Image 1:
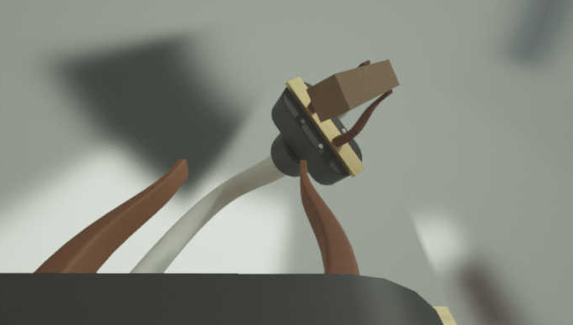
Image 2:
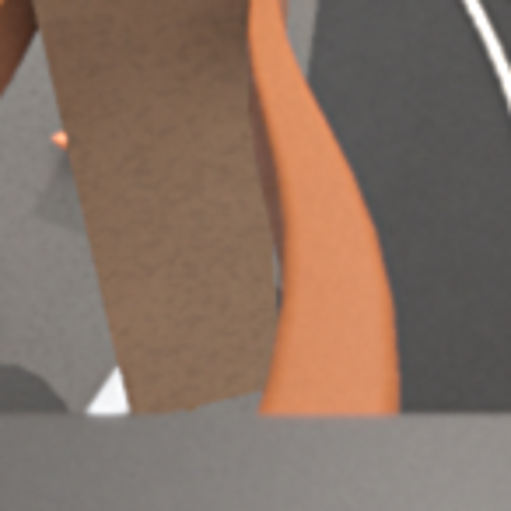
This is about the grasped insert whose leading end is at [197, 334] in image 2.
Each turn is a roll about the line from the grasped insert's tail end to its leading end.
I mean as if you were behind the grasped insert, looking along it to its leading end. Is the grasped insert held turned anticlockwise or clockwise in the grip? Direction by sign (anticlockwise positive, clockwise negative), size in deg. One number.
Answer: 14
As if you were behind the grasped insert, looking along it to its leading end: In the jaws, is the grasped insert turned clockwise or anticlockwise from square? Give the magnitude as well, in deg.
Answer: 14° anticlockwise
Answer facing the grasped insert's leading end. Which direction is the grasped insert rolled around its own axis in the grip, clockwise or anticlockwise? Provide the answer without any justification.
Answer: Clockwise
